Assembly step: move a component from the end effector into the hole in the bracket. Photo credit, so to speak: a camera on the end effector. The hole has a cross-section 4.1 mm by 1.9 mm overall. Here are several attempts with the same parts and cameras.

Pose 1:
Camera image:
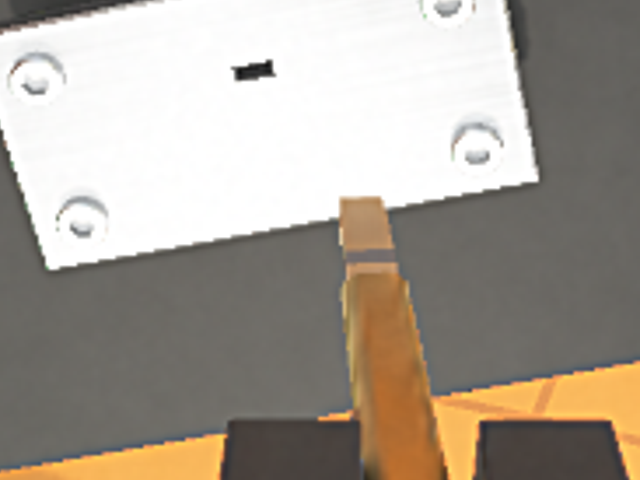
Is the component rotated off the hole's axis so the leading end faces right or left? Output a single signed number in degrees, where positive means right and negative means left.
-4

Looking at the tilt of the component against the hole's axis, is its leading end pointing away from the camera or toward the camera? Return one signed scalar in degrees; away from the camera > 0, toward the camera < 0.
-3

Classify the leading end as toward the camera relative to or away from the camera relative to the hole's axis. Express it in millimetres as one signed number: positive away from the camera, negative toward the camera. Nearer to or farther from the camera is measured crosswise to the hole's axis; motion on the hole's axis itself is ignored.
1.0

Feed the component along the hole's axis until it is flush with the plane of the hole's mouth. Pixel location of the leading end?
(352, 81)

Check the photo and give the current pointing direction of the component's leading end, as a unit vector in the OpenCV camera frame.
[-0.07, -0.42, 0.91]

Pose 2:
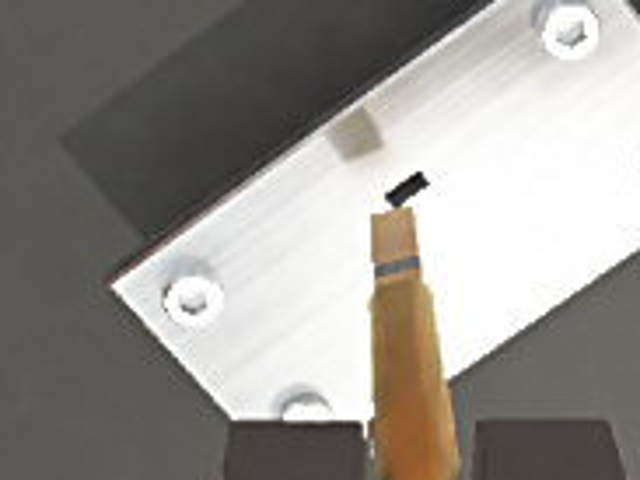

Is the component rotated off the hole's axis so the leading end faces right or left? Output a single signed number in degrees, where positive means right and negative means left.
6

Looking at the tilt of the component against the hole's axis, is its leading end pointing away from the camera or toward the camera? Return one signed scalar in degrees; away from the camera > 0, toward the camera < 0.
-4

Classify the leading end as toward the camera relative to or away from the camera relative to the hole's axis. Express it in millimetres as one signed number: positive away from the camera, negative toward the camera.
-0.6

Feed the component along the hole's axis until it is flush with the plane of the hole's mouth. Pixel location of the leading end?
(384, 190)

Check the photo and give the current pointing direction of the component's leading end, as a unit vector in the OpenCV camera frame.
[0.00, -0.37, 0.93]

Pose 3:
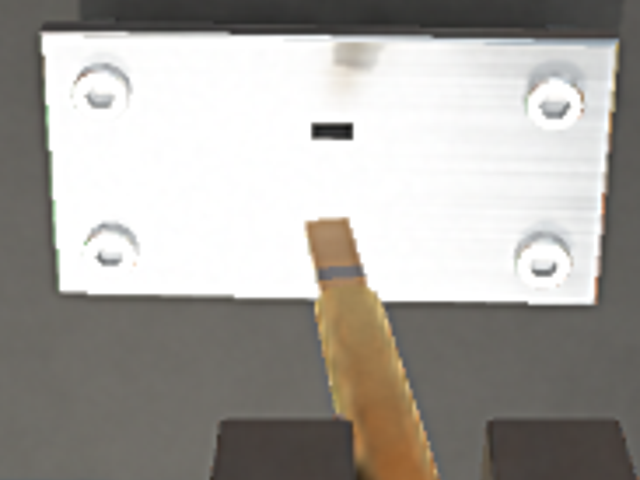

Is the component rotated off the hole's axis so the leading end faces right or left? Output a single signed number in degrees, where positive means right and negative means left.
-10

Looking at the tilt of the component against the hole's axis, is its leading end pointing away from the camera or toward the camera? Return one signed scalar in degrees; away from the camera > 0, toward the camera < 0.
1

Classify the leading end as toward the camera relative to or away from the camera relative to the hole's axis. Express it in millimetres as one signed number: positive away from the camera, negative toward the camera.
2.9

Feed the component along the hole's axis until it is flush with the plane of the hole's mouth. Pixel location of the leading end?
(329, 159)

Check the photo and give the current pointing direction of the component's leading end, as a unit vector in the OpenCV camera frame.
[-0.13, -0.35, 0.93]

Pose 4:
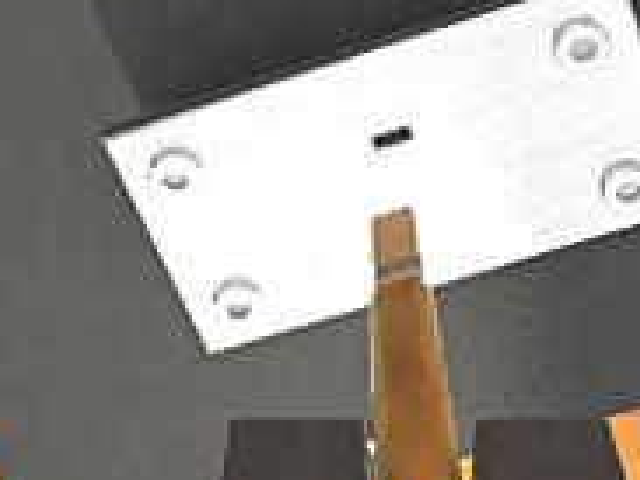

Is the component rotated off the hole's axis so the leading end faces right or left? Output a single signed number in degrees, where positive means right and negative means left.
1

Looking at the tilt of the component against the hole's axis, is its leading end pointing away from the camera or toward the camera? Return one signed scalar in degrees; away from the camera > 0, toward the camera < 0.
2

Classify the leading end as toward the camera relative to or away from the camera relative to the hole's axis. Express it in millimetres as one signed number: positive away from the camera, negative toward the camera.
-2.9

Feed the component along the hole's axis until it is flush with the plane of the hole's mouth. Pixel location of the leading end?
(381, 112)

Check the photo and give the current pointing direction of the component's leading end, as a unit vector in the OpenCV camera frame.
[0.00, -0.37, 0.93]

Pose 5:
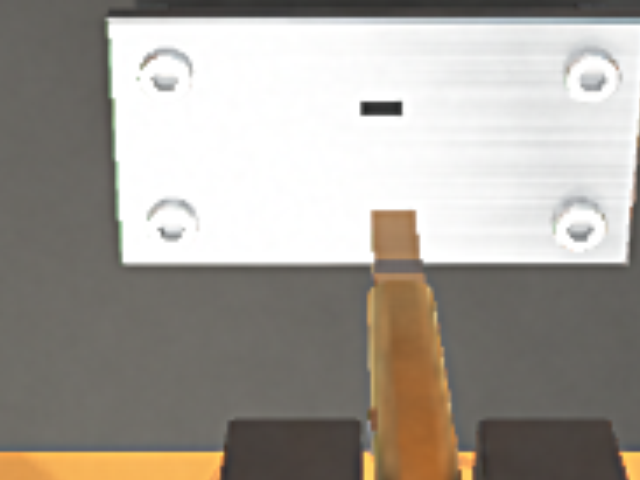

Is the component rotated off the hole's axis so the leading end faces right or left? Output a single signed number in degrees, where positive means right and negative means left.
0

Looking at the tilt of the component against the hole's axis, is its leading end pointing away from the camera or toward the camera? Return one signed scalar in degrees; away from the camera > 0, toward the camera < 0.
0

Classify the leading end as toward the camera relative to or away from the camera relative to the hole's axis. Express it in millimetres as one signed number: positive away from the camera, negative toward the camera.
0.0

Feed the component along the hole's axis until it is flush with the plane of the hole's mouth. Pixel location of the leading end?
(382, 107)

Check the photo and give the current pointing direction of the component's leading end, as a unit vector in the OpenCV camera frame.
[0.00, -0.37, 0.93]

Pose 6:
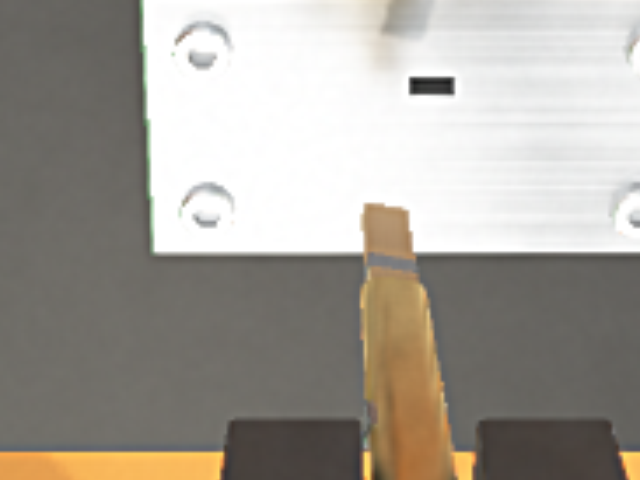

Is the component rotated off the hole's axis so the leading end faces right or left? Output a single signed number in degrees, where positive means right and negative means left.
-1

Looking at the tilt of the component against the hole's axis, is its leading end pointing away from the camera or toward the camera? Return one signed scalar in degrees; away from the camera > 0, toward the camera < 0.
-1

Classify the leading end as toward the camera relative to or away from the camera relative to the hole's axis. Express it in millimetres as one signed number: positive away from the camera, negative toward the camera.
4.7

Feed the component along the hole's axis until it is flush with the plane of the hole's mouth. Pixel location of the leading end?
(377, 139)

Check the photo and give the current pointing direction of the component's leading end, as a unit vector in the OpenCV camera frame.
[-0.02, -0.39, 0.92]

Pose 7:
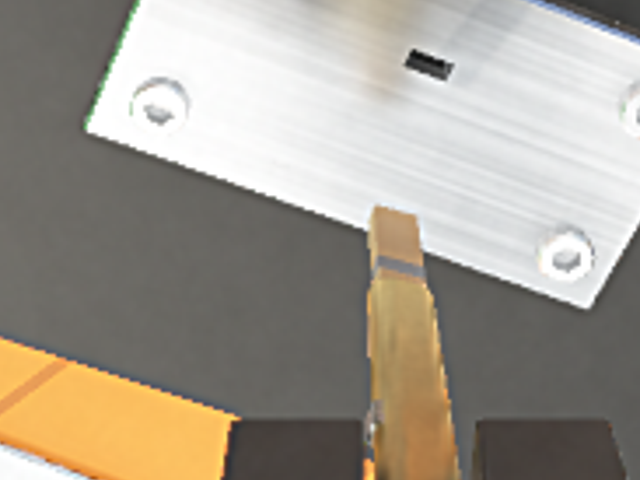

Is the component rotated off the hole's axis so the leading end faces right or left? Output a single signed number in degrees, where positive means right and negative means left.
0

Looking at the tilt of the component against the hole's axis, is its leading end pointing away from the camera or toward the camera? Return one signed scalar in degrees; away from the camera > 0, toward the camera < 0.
0

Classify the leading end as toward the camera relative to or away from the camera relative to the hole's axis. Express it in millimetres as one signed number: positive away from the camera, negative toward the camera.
8.3

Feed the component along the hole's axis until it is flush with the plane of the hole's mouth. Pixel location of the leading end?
(386, 153)

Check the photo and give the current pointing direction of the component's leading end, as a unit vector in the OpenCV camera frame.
[0.00, -0.37, 0.93]

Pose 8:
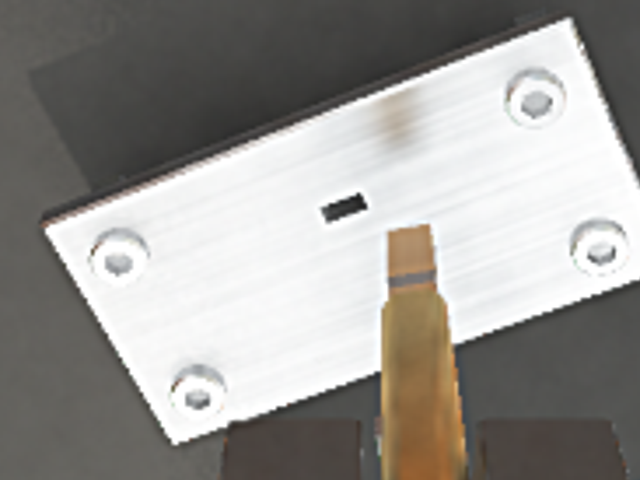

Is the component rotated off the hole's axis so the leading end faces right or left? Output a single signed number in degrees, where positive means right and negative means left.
2

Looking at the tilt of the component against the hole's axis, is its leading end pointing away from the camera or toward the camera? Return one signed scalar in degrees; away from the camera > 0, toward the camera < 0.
3

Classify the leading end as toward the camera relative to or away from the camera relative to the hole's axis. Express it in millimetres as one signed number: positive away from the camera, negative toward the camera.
-1.8

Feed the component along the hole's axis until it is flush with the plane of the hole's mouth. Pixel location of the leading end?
(404, 186)

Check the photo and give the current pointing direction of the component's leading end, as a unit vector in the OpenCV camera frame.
[0.03, -0.32, 0.95]
